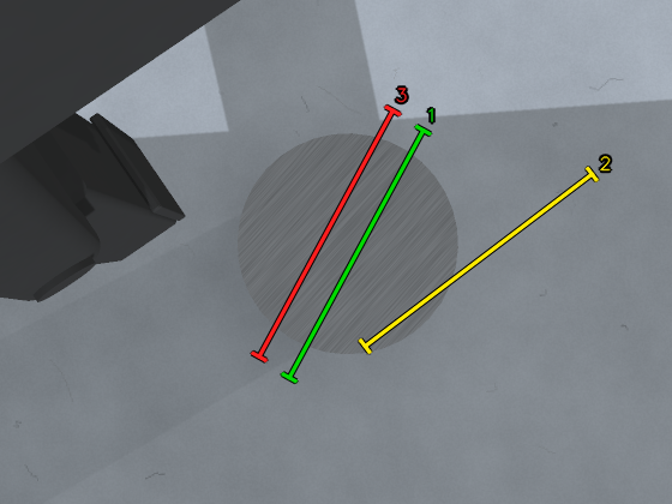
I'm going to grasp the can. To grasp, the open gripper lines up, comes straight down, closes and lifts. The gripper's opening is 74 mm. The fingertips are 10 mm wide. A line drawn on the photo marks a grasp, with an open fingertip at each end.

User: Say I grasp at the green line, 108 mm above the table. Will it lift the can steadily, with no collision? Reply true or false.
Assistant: true
